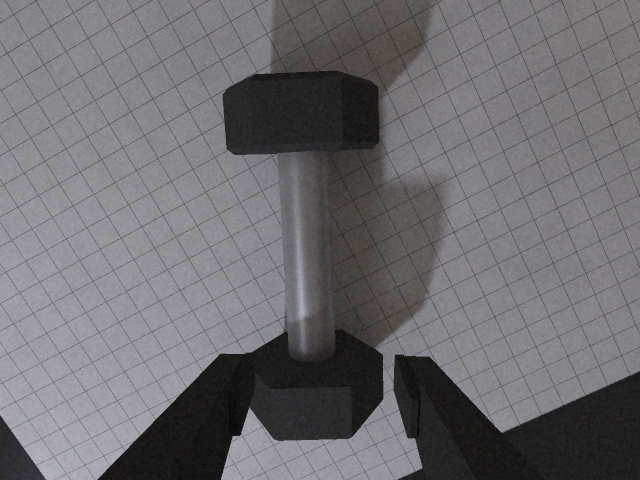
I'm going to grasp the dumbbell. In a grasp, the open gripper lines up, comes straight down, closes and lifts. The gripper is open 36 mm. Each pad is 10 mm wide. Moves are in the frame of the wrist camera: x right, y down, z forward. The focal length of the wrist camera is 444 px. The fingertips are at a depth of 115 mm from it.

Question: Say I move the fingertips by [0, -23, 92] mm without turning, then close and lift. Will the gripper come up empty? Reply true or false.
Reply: true
